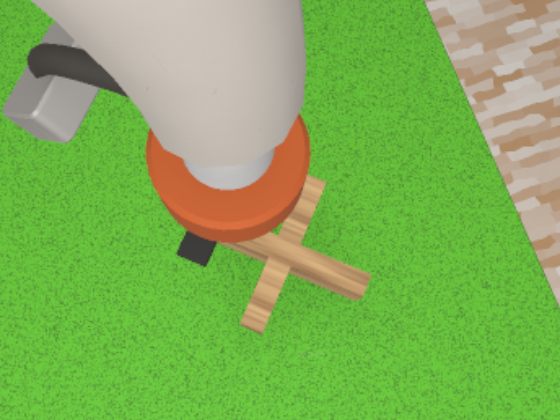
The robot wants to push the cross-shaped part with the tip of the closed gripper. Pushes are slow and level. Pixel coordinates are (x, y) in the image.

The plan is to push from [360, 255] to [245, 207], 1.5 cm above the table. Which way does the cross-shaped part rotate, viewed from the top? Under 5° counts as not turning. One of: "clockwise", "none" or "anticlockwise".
anticlockwise
